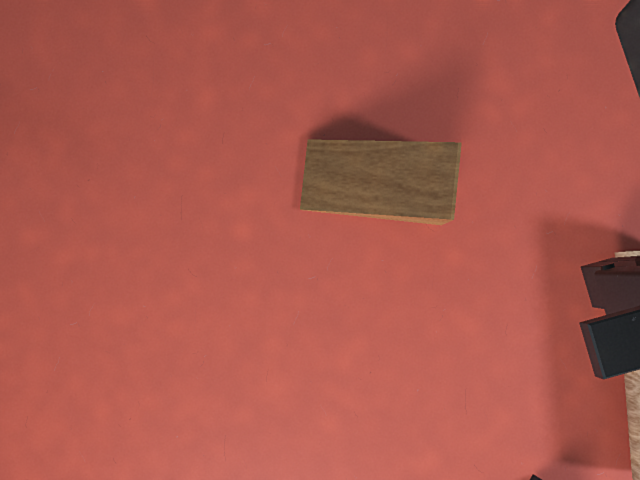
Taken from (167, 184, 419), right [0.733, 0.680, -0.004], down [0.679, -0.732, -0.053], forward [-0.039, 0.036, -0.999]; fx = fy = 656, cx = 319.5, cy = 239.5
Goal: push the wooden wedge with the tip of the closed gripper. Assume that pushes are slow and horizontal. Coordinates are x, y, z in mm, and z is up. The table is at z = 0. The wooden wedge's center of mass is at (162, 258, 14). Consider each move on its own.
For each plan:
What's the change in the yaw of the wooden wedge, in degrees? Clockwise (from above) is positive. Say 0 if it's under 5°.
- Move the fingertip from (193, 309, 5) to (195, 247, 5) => 22
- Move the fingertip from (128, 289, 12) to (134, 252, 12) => -27
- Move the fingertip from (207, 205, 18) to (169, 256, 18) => -21
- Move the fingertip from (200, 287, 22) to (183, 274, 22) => 0
